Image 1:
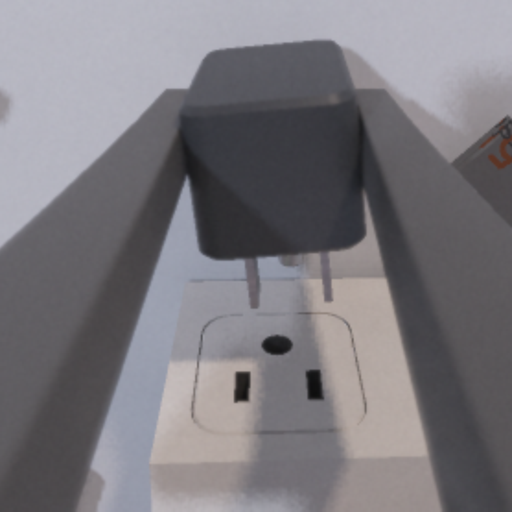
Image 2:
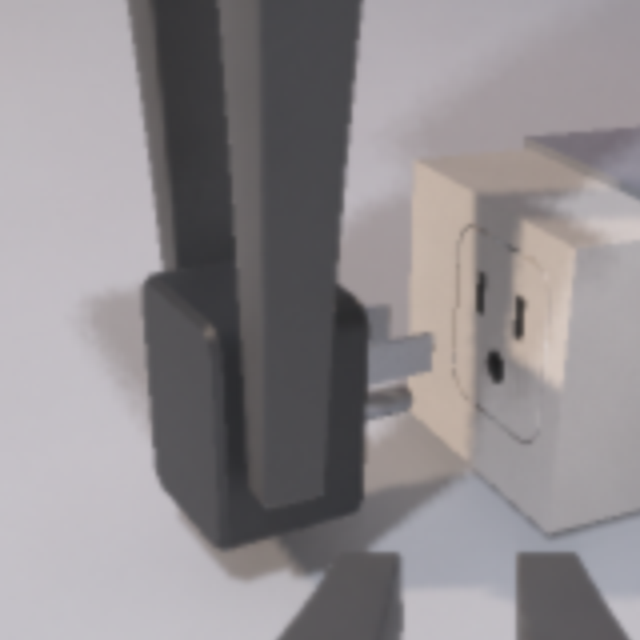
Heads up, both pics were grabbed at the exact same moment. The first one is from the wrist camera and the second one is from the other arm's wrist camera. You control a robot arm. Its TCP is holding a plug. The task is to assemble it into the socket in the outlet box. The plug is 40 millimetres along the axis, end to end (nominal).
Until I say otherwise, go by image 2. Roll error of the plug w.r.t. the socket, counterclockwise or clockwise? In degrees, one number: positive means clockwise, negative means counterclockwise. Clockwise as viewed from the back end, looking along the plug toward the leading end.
2.0
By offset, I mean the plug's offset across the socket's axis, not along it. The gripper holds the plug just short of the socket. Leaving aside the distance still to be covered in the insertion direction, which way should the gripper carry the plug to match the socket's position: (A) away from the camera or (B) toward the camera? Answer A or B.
B
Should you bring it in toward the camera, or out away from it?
In toward the camera
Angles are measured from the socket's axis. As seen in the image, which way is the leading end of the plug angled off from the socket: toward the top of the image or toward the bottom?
top
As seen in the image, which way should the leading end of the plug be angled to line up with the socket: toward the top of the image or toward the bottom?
bottom
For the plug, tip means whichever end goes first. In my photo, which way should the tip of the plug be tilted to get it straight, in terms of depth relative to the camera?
Toward the camera
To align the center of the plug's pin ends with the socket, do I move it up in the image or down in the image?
up
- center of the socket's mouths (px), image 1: [277, 365]
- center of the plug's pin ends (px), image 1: [291, 279]
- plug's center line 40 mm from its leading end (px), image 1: [268, 68]
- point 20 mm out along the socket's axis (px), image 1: [277, 268]
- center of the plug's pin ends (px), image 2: [408, 364]
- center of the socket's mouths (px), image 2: [497, 334]
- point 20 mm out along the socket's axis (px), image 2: [390, 353]
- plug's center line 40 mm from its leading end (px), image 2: [180, 416]
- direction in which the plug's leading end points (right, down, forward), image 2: [0.81, -0.26, 0.52]
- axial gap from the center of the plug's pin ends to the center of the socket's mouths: 15.3 mm
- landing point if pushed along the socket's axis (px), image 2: [488, 350]
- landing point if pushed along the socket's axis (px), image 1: [291, 351]
